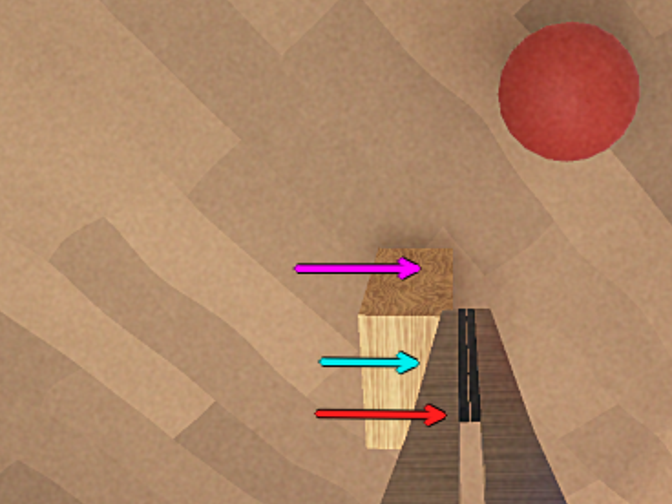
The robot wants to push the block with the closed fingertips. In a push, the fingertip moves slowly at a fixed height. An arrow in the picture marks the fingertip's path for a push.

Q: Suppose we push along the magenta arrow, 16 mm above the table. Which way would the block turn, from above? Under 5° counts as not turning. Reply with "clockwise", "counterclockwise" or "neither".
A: clockwise

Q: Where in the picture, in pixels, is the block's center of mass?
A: (412, 342)

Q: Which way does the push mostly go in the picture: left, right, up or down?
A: right

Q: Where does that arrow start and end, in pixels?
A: From (297, 268) to (415, 268)
